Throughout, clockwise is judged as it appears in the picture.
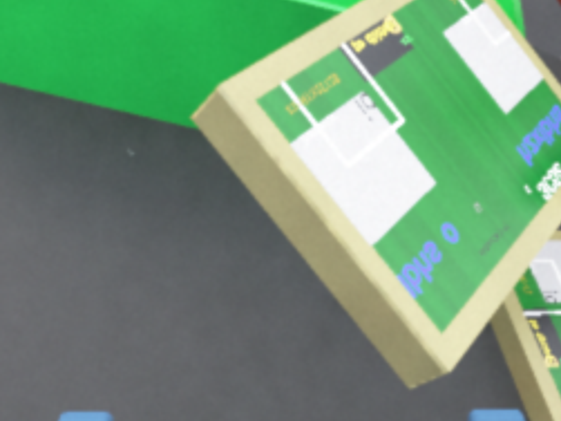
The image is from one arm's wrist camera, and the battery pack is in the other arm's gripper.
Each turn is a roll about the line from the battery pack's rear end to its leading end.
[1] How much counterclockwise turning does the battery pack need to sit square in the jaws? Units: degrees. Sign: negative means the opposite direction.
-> 23
